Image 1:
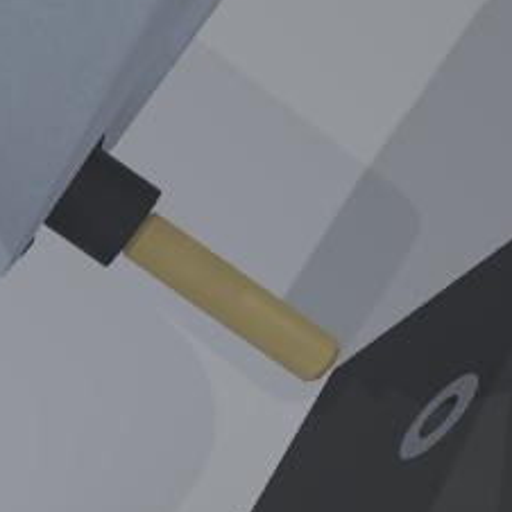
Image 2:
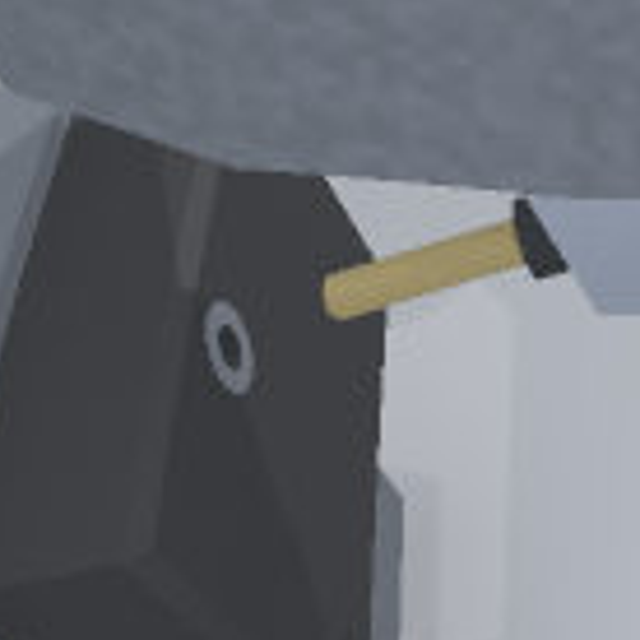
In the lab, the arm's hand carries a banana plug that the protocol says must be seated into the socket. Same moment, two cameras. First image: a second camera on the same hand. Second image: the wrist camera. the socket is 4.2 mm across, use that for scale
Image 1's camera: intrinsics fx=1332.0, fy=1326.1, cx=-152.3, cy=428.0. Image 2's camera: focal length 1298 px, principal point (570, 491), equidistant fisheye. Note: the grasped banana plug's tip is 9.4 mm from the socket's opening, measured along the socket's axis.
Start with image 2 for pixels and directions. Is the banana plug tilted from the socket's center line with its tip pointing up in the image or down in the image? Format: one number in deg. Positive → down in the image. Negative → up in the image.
3
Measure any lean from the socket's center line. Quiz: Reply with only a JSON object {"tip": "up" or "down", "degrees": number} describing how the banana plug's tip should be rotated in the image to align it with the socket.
{"tip": "up", "degrees": 3}
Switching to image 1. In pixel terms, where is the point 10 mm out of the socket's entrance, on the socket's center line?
(331, 339)
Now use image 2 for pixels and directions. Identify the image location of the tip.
(328, 300)
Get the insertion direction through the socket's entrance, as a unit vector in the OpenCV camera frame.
[-0.96, 0.19, 0.22]
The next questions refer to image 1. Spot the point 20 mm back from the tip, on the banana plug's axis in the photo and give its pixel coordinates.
(111, 214)
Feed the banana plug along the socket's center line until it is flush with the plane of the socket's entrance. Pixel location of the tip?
(427, 438)
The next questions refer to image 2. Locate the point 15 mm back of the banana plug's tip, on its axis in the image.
(492, 249)
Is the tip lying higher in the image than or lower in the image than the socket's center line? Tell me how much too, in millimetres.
Higher, 2 mm
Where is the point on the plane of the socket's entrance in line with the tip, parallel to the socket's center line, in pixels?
(232, 325)
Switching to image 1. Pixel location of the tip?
(326, 365)
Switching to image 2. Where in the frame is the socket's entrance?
(230, 347)
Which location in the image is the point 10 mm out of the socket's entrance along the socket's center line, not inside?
(333, 320)
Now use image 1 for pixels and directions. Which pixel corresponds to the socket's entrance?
(438, 416)
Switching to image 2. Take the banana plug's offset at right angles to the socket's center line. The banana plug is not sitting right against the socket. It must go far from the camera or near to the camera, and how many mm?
Near to the camera, by 2 mm.
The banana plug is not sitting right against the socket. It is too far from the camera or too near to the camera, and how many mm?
Too far from the camera, by 2 mm.
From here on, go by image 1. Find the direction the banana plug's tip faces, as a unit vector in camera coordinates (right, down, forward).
[0.82, 0.58, 0.00]
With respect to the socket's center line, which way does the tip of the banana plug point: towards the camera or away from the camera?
Away
